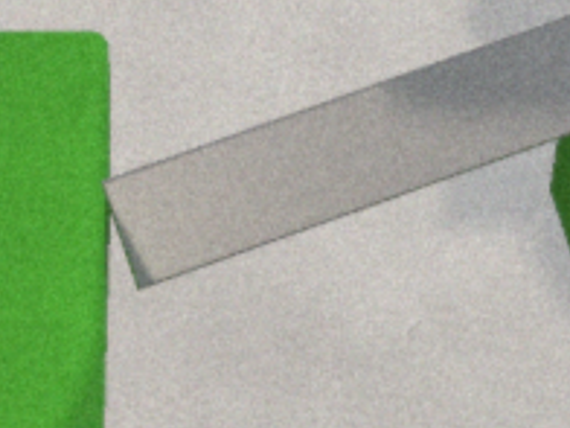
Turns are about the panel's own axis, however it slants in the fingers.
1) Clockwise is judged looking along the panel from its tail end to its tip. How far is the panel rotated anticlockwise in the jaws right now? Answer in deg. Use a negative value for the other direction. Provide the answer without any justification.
+19

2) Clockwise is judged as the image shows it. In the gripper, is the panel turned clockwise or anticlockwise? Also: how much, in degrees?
19° anticlockwise

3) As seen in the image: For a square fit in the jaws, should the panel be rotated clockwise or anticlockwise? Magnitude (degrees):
19° clockwise

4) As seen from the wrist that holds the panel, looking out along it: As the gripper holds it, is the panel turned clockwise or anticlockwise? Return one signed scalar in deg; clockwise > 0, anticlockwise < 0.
-19
